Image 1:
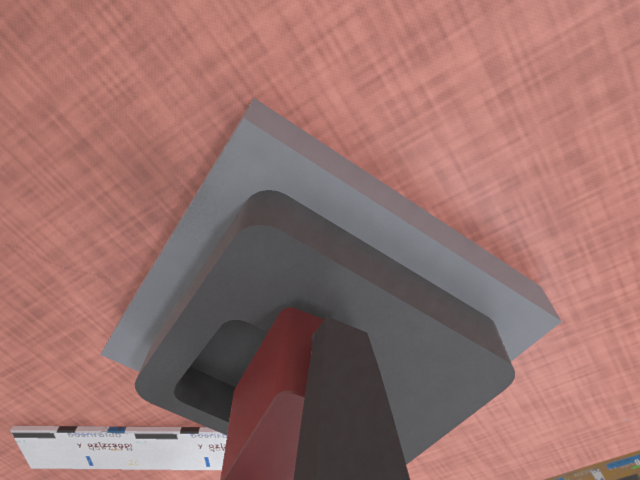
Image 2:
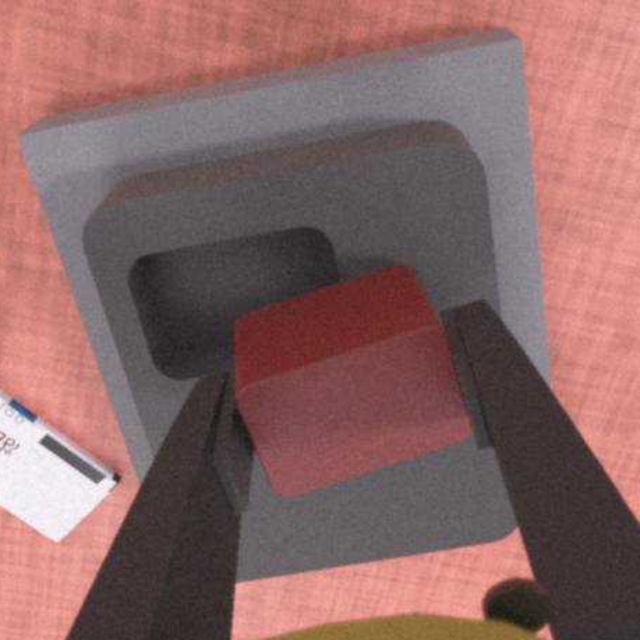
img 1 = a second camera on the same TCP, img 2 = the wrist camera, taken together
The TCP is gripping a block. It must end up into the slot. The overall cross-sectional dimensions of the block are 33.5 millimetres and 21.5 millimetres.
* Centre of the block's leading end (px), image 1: (294, 365)
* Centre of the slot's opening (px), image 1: (238, 376)
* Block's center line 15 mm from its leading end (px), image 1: (293, 410)
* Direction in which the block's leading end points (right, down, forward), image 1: [-0.04, -0.46, 0.89]
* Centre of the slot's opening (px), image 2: (240, 306)
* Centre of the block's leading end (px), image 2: (336, 340)
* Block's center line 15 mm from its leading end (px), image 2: (346, 377)
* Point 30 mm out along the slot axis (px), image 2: (224, 383)
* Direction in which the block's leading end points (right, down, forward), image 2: [-0.12, -0.45, 0.88]
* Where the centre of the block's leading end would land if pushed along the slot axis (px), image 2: (336, 331)
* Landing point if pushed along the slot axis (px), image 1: (295, 354)

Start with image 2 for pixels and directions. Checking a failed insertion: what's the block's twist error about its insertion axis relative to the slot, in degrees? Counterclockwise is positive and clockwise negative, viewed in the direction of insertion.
6°

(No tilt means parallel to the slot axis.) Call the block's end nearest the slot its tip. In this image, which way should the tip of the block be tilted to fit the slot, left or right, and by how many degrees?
Right, 6 degrees

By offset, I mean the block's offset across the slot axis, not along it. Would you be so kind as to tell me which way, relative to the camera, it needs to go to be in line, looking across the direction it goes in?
Toward the camera

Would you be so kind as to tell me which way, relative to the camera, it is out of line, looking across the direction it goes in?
Away from the camera
